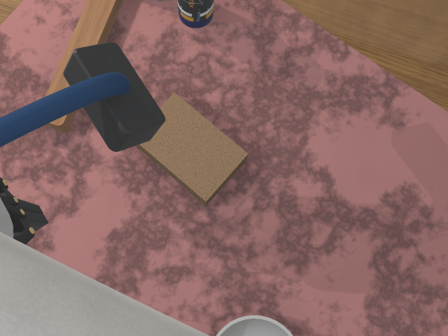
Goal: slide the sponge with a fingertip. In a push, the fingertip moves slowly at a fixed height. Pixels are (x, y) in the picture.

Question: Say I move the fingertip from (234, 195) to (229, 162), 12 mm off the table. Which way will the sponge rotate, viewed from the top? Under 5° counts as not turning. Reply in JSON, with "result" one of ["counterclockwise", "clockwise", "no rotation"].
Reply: {"result": "counterclockwise"}
